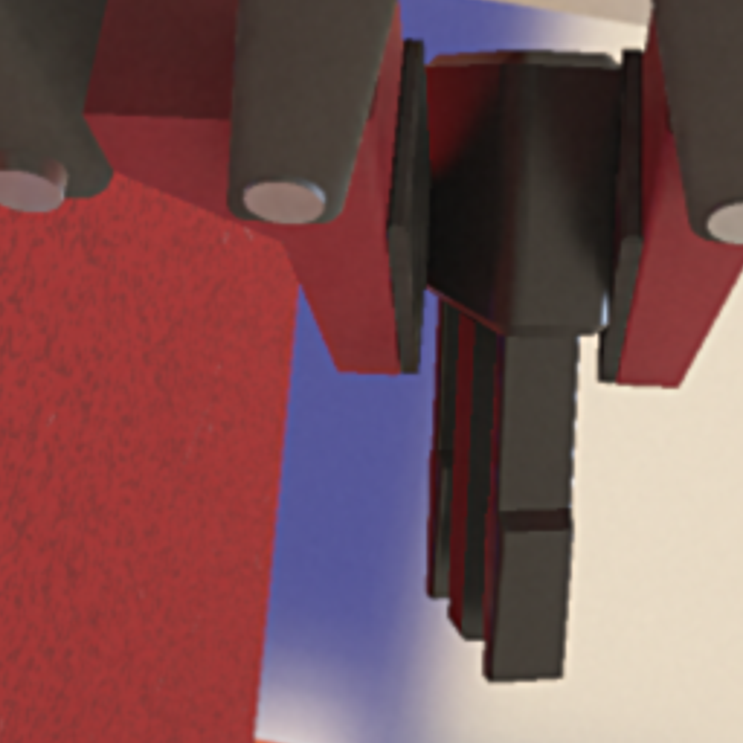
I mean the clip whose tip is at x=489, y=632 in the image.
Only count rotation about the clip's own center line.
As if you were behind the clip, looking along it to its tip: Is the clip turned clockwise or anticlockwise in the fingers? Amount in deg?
Anticlockwise, 17.1°
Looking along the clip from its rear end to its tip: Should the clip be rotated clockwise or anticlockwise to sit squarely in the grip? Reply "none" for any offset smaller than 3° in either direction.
Clockwise
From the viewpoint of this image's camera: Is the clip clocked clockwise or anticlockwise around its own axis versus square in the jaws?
Anticlockwise
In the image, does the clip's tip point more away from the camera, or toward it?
Away
